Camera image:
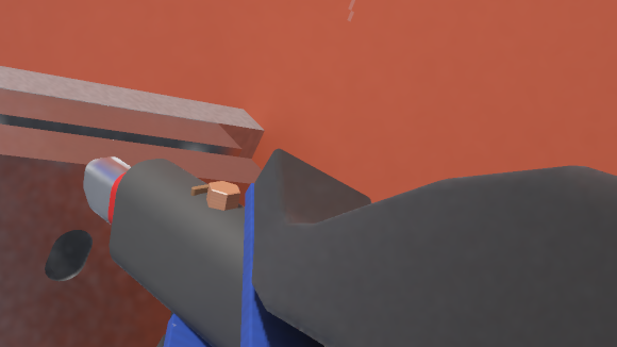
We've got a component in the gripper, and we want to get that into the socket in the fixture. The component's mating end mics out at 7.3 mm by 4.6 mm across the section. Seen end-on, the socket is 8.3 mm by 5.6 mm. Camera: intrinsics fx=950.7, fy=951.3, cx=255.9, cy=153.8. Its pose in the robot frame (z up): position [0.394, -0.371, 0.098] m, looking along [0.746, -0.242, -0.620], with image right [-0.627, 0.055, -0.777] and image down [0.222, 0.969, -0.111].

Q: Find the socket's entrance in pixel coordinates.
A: (68, 255)

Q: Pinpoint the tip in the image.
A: (94, 176)

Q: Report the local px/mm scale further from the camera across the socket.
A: 5.6

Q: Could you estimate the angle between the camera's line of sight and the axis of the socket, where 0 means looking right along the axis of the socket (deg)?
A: 43°

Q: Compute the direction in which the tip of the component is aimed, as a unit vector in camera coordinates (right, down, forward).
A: [-0.64, -0.37, 0.67]

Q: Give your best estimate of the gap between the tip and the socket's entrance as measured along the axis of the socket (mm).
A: 4 mm

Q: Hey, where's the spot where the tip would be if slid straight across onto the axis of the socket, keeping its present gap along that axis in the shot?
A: (79, 273)

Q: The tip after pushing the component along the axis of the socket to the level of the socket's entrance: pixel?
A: (83, 160)

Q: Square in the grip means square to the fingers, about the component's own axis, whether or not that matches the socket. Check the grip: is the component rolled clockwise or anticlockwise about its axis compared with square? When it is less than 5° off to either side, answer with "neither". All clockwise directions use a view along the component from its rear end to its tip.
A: Anticlockwise

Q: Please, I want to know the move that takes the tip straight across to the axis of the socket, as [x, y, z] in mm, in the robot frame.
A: [9.9, 10.3, -3.3]

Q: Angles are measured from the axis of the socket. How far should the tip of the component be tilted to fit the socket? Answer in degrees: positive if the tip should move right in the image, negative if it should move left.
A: +12°

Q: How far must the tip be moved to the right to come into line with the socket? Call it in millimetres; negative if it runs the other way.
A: -8

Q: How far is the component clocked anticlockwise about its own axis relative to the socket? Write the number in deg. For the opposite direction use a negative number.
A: 10

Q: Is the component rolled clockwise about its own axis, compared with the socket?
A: No

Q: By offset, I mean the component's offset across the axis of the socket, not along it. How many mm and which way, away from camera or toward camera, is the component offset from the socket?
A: 12 mm toward the camera.

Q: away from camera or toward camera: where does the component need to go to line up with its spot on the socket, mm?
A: away from camera, 12 mm

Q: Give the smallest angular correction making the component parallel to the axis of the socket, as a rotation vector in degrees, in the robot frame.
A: [5, 5, -10]

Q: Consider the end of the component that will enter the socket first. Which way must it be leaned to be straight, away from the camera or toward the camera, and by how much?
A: Toward the camera, 2°

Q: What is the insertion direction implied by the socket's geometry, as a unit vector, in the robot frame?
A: [0.72, -0.69, 0.00]
